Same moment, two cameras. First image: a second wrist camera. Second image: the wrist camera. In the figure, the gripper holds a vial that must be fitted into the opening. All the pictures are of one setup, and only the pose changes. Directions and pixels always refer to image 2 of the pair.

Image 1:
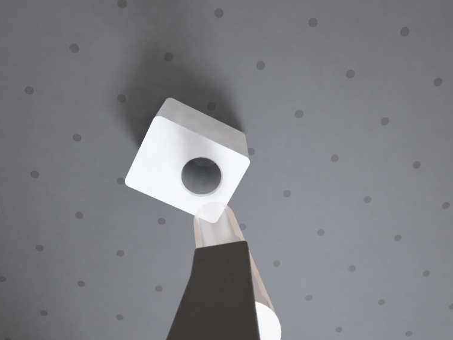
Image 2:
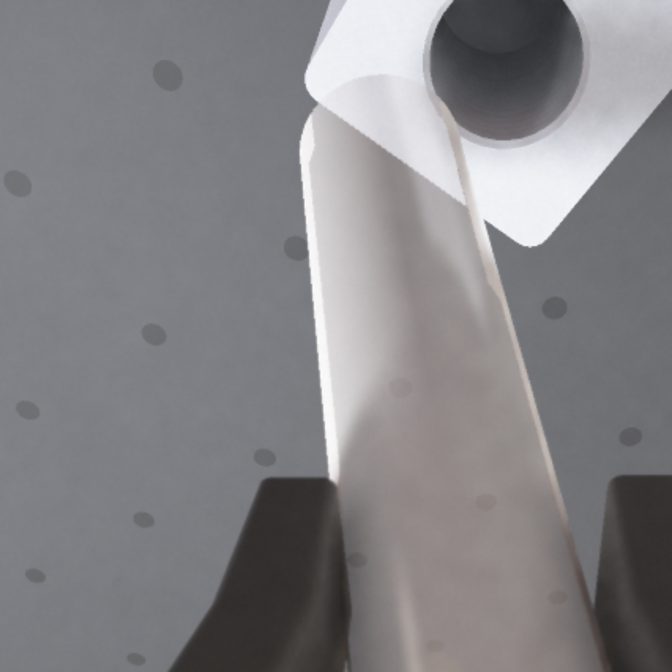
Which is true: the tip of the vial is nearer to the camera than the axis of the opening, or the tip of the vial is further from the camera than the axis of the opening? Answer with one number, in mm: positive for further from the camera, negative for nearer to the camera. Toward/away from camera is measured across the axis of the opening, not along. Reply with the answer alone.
7.4
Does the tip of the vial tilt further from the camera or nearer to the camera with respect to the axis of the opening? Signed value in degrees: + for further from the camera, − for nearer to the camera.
-8
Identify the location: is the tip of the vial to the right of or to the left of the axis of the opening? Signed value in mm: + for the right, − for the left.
-21.7
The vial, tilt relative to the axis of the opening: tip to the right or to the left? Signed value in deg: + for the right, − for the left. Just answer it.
-9
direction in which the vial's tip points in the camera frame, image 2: [-0.14, -0.77, 0.62]

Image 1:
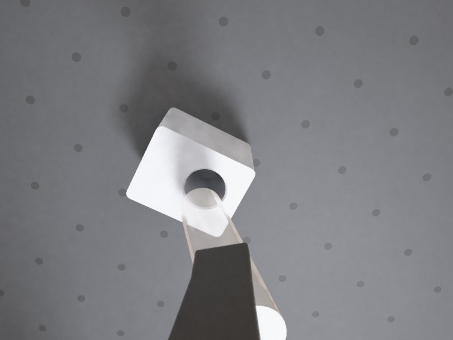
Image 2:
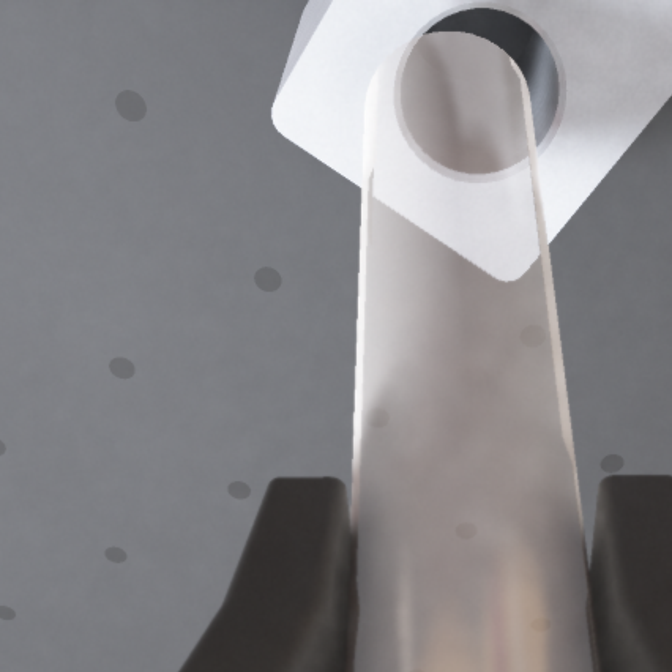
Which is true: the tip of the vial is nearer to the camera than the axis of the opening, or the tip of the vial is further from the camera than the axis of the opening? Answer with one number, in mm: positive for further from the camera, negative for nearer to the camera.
-3.4
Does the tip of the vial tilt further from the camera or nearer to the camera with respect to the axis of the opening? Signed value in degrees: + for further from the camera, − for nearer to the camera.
-13
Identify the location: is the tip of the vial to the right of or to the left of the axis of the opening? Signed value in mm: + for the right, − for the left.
-5.7
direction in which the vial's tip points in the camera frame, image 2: [-0.02, -0.83, 0.56]

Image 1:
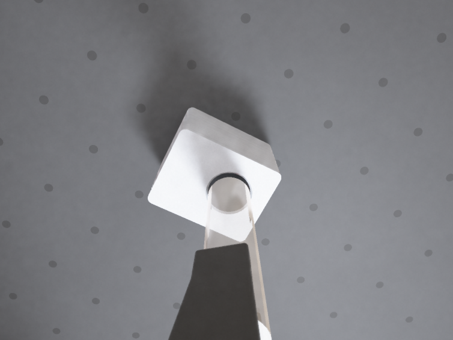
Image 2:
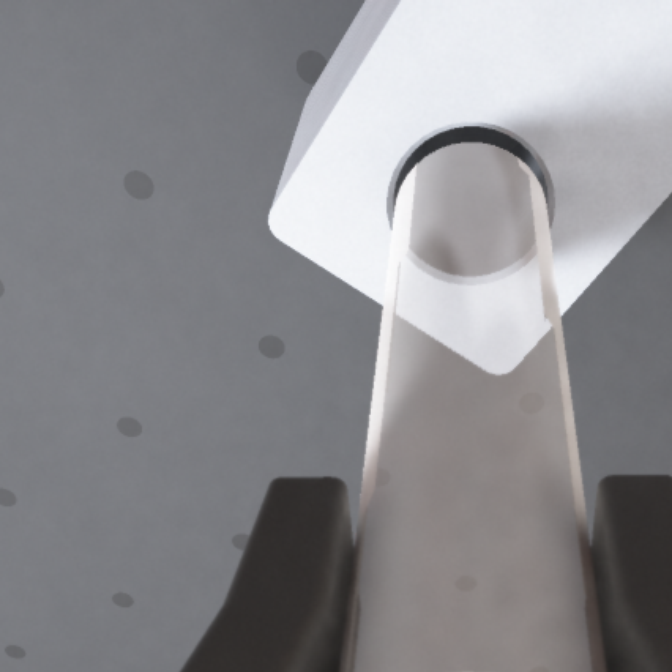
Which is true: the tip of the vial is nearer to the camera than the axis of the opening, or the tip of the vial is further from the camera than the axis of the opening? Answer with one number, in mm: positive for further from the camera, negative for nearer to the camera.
0.0
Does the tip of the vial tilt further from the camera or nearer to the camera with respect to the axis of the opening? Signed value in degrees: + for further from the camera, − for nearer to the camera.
0
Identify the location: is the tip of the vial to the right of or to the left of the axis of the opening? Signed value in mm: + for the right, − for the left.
0.0
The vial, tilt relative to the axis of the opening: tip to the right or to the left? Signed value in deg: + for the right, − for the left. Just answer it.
0
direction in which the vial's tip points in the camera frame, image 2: [0.02, -0.69, 0.73]
